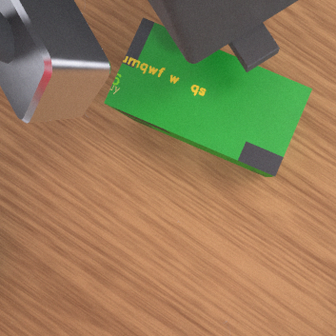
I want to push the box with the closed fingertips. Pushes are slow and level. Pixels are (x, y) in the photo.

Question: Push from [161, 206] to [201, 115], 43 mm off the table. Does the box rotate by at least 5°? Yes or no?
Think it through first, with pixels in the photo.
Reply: In the photo, it goes mostly up.
The center of mass is at [211, 107]. Projected to the push's height, it's at [209, 98].
The push's line passes through the center of mass.
Pushing up, through the center of mass, slides it with almost no turn.
Answer: No
